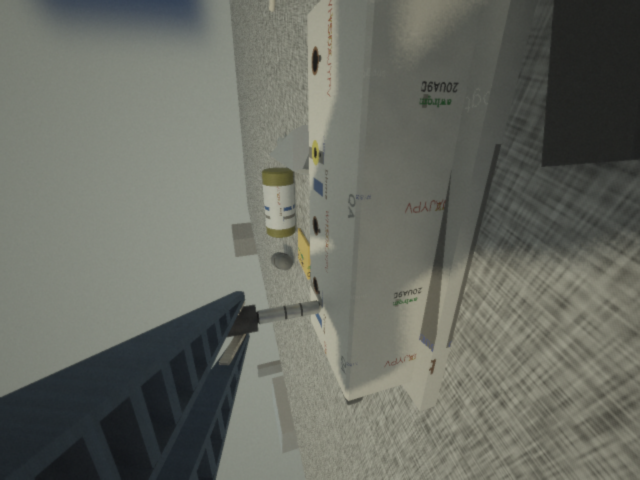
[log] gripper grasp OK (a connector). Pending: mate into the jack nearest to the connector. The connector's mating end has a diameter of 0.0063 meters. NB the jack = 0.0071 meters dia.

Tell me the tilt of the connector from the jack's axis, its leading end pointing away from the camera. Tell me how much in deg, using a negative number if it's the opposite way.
0

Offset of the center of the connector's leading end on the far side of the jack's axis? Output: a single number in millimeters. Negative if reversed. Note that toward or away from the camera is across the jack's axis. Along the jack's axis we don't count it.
-5

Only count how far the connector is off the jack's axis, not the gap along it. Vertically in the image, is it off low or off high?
Low
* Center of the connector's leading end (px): [319, 306]
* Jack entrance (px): [315, 285]
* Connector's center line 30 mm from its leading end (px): [256, 317]
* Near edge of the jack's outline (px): [317, 284]
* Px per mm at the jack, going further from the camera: 0.5
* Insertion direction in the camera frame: [0.95, -0.12, 0.28]
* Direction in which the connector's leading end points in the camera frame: [0.96, -0.11, 0.27]
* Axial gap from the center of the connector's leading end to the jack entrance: 1 mm
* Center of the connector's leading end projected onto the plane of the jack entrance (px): [321, 305]
